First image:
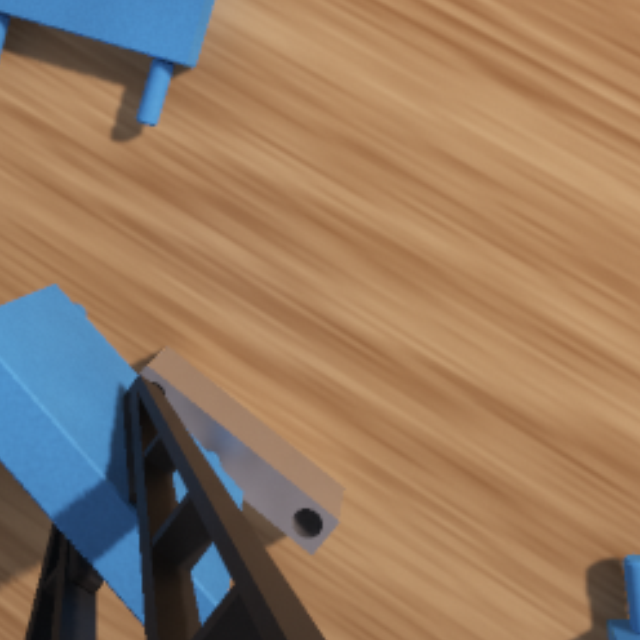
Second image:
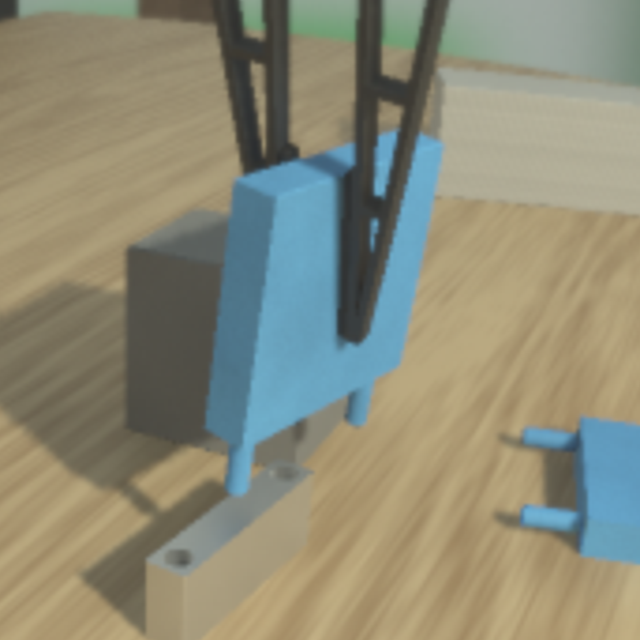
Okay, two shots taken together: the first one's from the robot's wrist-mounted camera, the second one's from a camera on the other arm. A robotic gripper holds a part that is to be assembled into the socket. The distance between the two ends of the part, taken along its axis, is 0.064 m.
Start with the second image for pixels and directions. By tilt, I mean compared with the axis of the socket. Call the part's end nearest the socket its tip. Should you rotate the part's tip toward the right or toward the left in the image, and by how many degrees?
Toward the right, 4.4°
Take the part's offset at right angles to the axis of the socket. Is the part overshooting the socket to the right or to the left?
right
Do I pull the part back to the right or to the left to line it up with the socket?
left
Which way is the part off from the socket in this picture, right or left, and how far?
Right, 11.6 mm
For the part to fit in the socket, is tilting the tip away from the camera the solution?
No
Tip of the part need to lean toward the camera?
Yes
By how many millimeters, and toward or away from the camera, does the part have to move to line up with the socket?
18.0 mm toward the camera.
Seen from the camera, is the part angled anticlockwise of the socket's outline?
No
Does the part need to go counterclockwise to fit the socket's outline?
Yes
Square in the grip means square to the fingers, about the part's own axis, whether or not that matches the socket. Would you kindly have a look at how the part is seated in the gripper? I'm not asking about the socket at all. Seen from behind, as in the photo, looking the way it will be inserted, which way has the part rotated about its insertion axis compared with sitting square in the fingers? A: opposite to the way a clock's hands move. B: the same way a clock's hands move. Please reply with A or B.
B
